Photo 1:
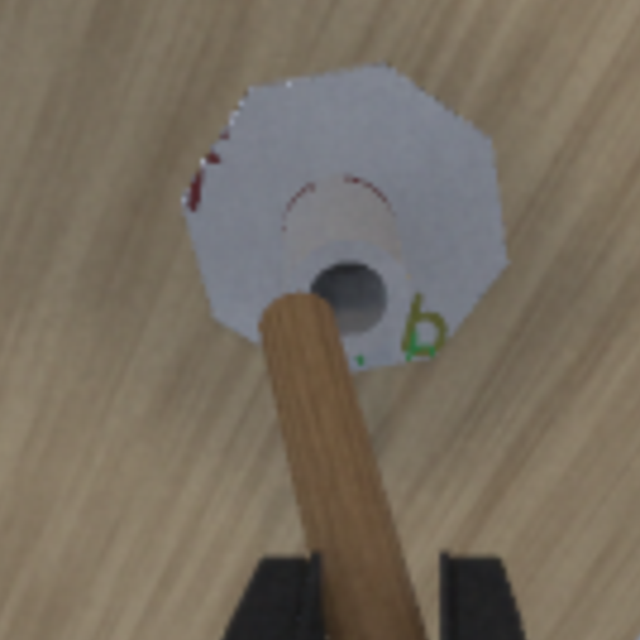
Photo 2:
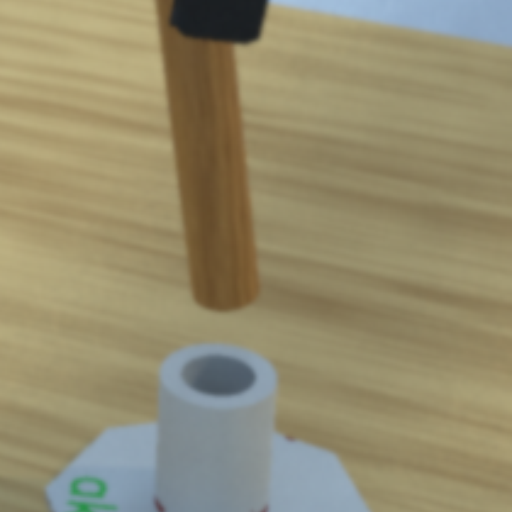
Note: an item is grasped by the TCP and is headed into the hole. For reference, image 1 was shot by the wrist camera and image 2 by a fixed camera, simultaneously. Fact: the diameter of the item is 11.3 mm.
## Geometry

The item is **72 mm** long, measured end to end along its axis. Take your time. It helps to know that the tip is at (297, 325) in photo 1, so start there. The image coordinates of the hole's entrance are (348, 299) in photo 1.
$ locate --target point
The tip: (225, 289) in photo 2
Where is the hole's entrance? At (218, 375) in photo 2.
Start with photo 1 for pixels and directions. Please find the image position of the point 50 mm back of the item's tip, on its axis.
(360, 571)

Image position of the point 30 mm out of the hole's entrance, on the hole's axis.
(361, 398)

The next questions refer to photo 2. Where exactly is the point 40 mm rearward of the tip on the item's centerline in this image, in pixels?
(203, 93)

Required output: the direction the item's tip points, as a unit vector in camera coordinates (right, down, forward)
[0.18, 0.82, 0.55]

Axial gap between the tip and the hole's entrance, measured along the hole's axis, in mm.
11.6 mm

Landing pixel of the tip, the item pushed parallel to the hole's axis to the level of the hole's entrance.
(222, 348)

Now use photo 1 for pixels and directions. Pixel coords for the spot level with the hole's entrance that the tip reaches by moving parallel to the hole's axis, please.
(295, 290)

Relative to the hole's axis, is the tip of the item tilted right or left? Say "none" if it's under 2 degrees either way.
left

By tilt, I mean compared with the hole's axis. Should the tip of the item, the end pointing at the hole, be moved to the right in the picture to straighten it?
Yes

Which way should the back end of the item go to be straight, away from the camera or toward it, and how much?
Toward the camera, 9 degrees.

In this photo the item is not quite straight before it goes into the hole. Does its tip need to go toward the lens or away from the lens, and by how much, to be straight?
Away from the lens, 9°

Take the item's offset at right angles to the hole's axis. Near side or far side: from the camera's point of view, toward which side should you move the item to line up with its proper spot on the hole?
Far side

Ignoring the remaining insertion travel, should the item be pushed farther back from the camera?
Yes.
